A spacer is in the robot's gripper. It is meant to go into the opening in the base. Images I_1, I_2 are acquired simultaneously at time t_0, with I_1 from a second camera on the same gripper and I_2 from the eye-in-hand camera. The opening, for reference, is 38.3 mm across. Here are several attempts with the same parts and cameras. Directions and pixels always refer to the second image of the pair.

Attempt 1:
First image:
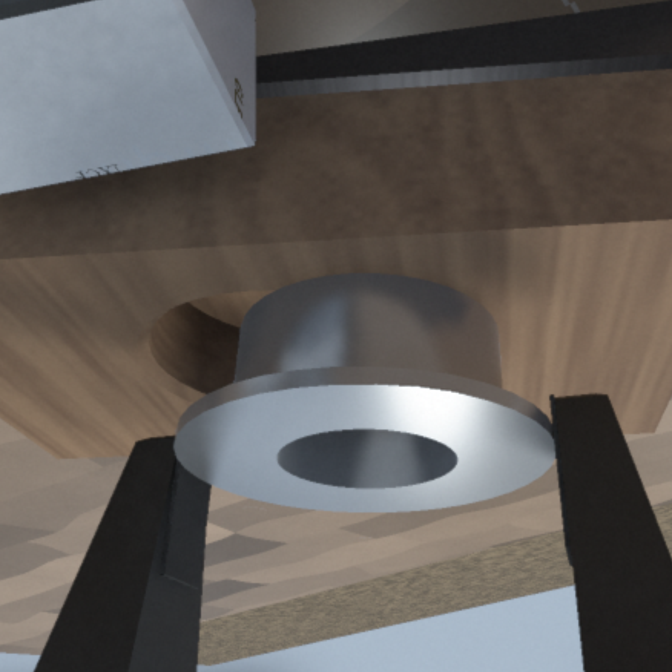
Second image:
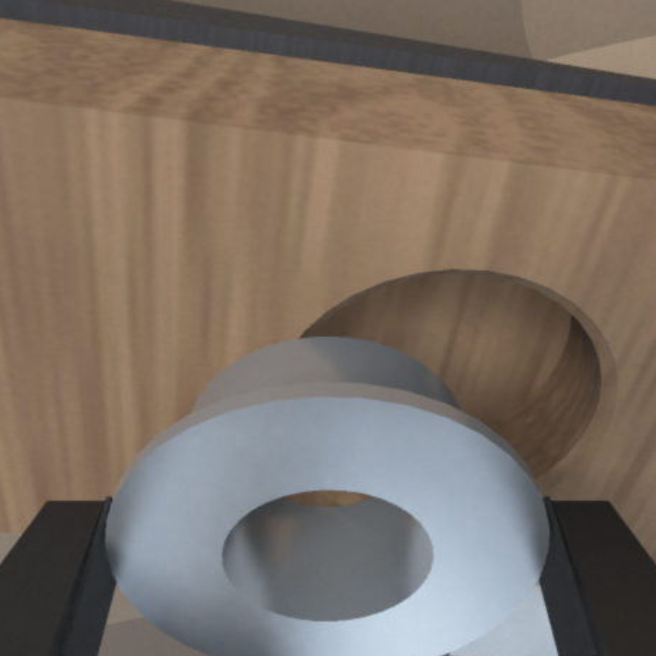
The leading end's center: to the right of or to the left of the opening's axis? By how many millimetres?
Left, 14.4 mm
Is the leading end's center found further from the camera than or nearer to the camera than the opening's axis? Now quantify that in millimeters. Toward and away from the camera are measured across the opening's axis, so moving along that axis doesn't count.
Further, 3.8 mm
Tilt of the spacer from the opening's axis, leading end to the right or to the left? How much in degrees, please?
Left, 1°
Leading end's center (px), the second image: (326, 447)
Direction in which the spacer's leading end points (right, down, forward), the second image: [-0.01, -0.60, 0.80]
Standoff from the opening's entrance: 0.4 mm

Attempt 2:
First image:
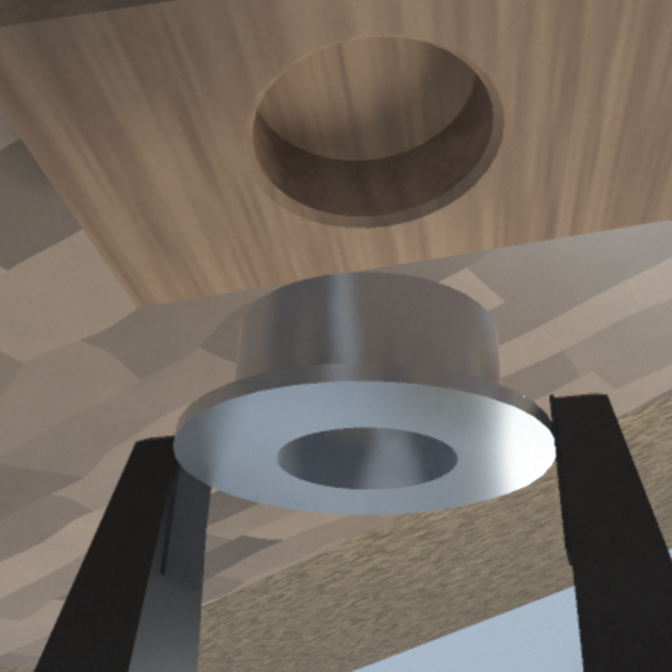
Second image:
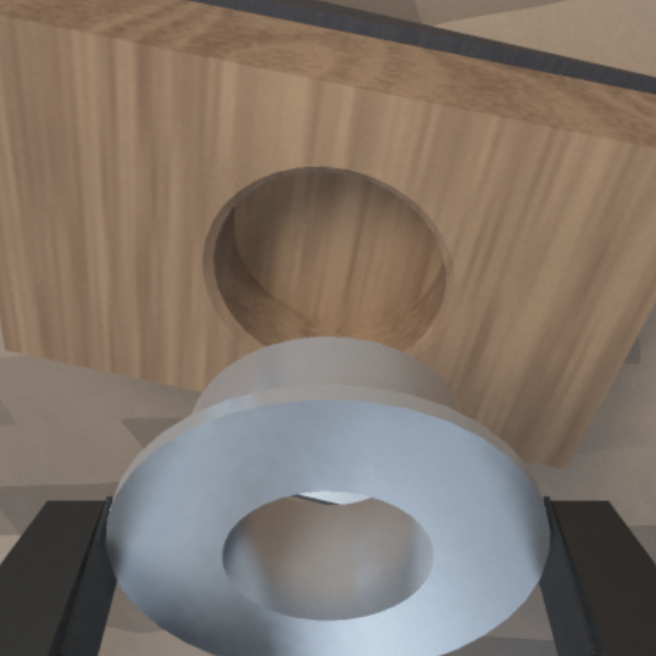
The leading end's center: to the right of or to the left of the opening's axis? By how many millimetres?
Right, 5.3 mm
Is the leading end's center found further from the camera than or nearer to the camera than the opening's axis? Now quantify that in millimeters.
Nearer, 1.0 mm
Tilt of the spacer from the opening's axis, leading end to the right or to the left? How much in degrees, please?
Left, 8°
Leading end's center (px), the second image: (327, 446)
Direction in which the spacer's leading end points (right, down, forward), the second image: [0.00, -0.61, 0.80]
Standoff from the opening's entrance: 35.2 mm
